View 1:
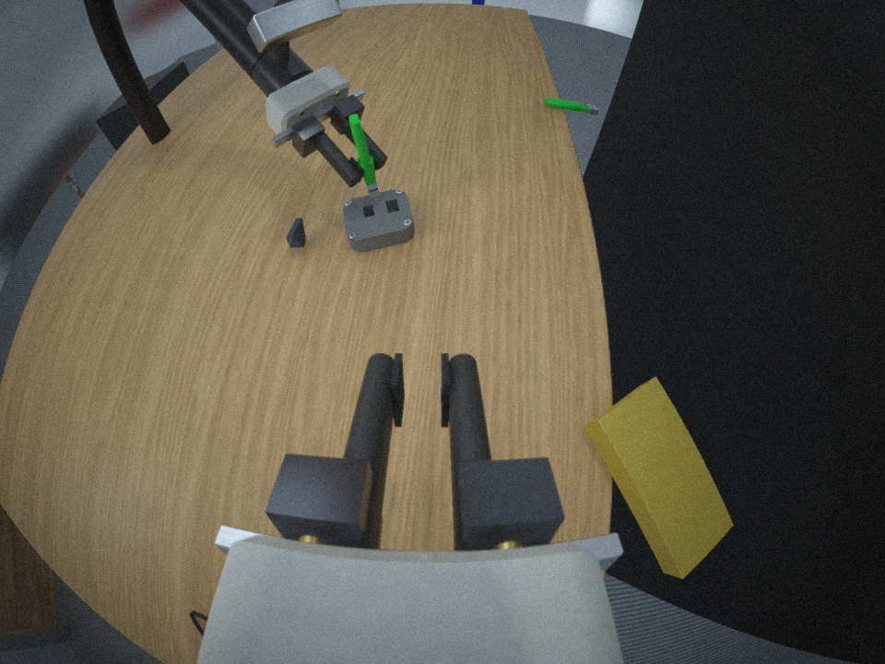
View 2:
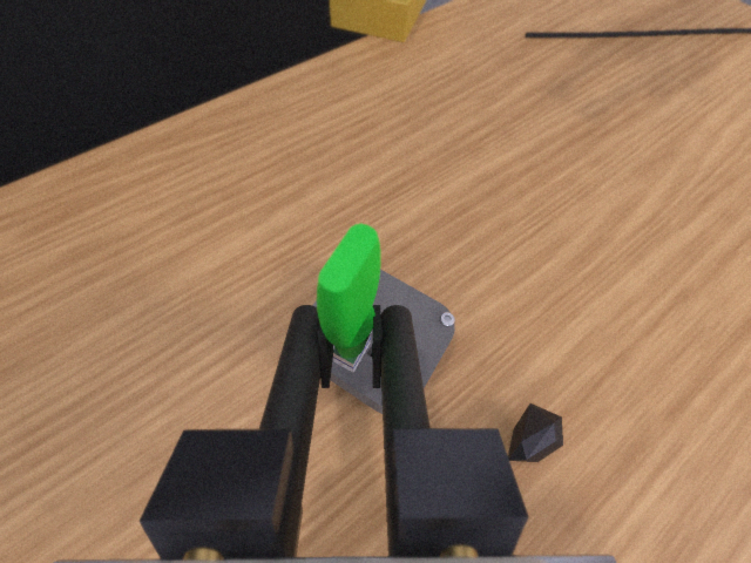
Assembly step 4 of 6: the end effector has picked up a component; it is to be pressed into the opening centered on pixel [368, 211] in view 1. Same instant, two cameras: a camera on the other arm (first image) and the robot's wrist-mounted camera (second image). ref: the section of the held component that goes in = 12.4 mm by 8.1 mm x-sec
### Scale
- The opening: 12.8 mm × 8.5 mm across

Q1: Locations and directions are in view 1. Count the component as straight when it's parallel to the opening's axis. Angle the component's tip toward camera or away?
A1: away

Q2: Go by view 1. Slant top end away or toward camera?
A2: toward

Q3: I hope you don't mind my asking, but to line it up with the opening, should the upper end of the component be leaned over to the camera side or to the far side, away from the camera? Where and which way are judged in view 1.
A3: Camera side

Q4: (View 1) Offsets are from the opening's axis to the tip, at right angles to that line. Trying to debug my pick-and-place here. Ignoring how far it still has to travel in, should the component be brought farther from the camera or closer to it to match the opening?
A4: Closer

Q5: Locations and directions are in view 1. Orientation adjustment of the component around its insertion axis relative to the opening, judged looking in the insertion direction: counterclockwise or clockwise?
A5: clockwise

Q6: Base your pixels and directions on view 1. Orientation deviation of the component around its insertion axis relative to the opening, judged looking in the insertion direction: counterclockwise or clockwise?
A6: counterclockwise

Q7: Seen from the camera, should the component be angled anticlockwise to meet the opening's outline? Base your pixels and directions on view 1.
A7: No

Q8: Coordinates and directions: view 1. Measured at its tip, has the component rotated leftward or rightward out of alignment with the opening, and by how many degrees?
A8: Rightward, 2°

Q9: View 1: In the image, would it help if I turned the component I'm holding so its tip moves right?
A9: No

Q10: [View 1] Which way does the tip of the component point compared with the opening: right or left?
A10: Right

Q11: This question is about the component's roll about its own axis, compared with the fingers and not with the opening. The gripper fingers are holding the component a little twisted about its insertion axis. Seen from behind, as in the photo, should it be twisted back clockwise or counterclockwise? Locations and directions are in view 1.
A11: Counterclockwise

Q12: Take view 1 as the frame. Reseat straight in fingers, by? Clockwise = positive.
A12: -29°

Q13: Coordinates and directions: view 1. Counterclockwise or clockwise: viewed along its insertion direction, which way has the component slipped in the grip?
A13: It has slipped clockwise in the grip.

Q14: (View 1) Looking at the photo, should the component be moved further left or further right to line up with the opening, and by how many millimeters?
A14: Further left, 7.6 mm

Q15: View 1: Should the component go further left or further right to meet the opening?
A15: left

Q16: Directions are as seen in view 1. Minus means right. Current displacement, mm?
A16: -7.6 mm
